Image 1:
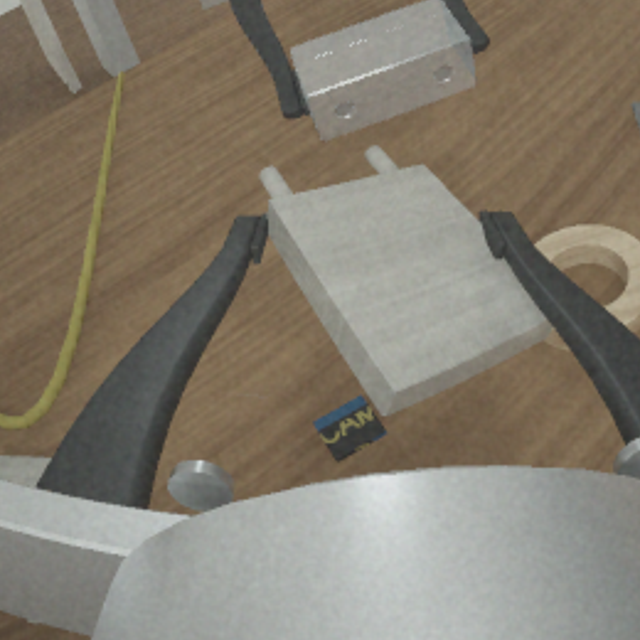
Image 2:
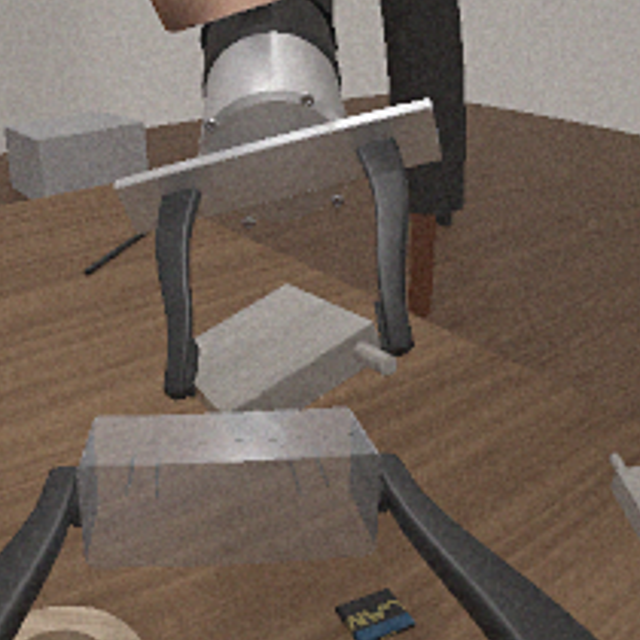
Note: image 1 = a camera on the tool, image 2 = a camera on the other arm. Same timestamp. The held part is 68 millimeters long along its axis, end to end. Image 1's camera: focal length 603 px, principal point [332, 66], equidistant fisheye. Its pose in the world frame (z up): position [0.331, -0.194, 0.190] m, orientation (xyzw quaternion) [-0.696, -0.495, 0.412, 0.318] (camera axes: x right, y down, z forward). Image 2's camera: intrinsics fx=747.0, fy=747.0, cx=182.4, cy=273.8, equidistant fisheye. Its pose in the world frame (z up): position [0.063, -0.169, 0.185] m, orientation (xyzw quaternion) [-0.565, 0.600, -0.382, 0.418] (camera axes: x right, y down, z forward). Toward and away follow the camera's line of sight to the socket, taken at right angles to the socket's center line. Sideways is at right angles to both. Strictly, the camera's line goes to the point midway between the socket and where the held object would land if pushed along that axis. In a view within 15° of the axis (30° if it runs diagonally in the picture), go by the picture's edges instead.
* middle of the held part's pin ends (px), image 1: [321, 162]
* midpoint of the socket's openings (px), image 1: [394, 91]
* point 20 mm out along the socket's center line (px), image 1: [417, 139]
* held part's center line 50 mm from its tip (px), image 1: [429, 299]
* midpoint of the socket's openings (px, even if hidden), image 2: [223, 459]
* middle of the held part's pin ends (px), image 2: [335, 403]
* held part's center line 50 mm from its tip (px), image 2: [255, 347]
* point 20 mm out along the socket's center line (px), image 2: [219, 423]
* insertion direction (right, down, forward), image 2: [0.00, 0.16, -0.99]
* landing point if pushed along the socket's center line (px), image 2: [354, 434]
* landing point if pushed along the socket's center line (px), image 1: [307, 113]
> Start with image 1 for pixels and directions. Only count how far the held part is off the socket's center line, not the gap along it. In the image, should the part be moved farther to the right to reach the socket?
Yes
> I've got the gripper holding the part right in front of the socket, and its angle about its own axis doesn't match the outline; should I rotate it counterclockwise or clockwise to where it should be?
Rotate it 26° counterclockwise.
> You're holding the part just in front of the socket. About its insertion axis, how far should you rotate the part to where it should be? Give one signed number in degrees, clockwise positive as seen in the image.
-26°
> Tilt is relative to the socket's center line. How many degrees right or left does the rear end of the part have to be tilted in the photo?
15° left.
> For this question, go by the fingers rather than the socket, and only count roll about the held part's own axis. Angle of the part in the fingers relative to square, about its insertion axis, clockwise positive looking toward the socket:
+10°
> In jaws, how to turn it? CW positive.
-10°
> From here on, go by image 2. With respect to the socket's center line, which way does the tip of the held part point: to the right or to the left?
right
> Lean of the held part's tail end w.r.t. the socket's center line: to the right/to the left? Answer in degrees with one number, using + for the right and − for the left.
-14
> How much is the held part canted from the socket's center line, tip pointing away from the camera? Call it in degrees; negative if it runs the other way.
+6
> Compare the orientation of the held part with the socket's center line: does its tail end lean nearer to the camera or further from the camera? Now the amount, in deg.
nearer, 6°
